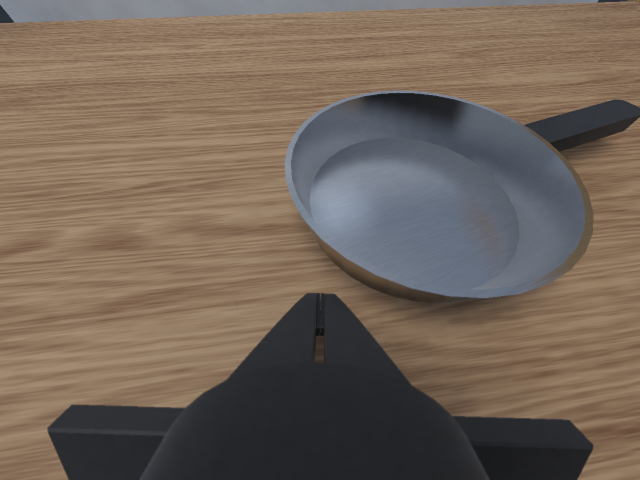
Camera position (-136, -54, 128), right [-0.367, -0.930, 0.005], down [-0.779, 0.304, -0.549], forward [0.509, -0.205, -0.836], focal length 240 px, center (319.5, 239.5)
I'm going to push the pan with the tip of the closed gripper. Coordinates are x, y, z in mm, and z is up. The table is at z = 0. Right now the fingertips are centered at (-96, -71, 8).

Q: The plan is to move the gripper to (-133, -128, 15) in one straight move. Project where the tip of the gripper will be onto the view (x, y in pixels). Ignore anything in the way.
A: (463, 320)

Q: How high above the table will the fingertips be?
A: 15 mm

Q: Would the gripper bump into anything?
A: No

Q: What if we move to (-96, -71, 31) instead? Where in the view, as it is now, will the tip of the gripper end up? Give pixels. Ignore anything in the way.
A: (321, 278)

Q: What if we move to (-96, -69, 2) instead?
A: (316, 302)

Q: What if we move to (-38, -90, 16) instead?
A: (315, 199)

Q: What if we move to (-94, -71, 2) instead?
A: (319, 298)

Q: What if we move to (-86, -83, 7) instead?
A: (334, 273)

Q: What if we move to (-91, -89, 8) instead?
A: (348, 277)
